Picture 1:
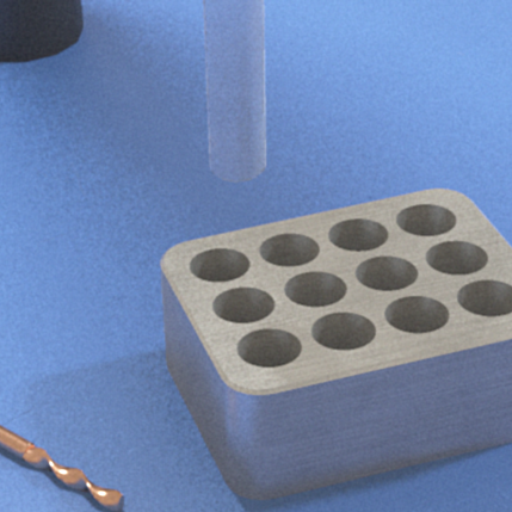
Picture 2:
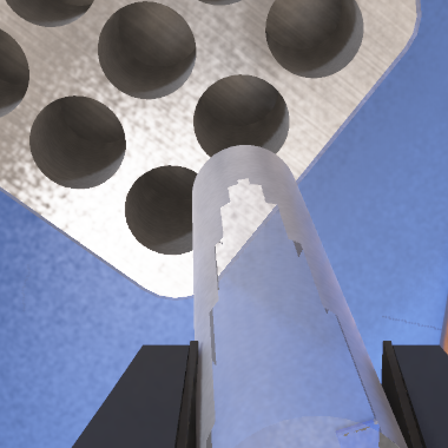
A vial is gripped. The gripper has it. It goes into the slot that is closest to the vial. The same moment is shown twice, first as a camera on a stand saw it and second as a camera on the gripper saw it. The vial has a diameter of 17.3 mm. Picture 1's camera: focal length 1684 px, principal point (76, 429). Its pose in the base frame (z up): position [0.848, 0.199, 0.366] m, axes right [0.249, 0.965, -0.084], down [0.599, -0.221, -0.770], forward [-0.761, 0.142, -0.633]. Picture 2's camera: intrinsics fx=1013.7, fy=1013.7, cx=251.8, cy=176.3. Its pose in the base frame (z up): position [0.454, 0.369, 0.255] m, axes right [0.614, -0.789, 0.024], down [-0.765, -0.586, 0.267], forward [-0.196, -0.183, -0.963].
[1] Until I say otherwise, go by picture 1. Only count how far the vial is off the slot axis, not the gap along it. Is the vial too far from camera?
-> Yes
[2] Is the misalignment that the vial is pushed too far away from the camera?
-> Yes
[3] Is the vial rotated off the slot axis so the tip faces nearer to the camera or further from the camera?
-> Further
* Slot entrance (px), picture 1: (243, 305)
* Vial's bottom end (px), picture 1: (237, 167)
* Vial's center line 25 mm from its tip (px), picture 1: (236, 96)
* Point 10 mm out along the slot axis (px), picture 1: (242, 279)
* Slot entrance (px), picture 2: (241, 122)
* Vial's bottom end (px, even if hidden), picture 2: (244, 195)
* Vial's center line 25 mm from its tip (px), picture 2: (254, 241)
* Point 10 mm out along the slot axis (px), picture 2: (242, 132)
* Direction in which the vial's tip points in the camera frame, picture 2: [-0.06, -0.24, 0.97]
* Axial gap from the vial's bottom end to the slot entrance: 51.3 mm
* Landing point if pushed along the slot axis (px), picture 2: (240, 126)
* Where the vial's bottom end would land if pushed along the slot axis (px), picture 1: (241, 303)
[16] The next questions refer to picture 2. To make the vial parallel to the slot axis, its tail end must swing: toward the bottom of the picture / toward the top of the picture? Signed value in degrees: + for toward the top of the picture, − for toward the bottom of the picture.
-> -1
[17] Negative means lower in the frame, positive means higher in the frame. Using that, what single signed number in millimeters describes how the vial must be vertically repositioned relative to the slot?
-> +0.9 mm
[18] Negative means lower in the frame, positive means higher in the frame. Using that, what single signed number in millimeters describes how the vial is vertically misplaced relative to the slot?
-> -0.9 mm
